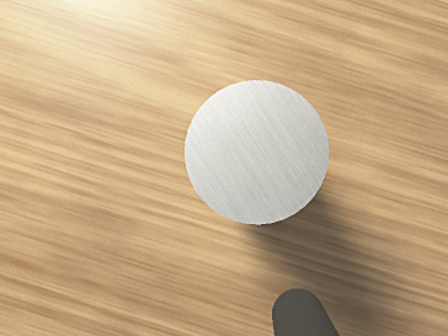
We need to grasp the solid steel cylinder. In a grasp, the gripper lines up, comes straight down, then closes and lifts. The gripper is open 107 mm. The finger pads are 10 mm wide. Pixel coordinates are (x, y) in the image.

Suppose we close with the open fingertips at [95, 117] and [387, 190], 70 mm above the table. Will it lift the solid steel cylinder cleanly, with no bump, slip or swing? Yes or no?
Yes
